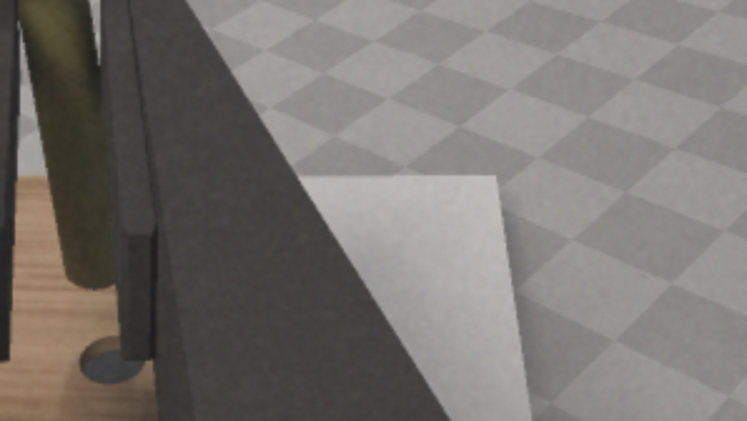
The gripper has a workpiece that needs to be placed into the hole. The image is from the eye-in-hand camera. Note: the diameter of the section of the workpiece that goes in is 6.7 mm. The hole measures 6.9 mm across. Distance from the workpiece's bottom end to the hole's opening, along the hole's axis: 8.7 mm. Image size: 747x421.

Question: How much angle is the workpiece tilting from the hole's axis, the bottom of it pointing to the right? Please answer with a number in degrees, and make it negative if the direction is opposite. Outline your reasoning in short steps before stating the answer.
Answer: Bottom at (98, 273)
30 mm back along its center line: (54, 9)
If it were straight, that would be at (51, 10)
The difference has a component of 2.9 px to the right
At about 10.93 px/mm, that's 2.9 / 10.93 = 0.3 mm
Its back end leans asin(0.3 / 30) = 1° that way, so its bottom points to the left
=> -1
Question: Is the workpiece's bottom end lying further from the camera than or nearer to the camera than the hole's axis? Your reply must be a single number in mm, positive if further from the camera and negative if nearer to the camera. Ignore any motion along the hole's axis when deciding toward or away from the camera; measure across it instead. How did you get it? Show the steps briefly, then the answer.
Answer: Bottom at (98, 273), hole at (112, 359)
Gap along the axis ≈ 8.7 mm
Pushed straight in, it lands at (110, 342)
Its miss has a component of 17.3 px further from the camera
Scale that way ≈ 6.89 px/mm
Offset = 17.3 / 6.89 = 2.5 mm
=> +2.5
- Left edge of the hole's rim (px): (79, 365)
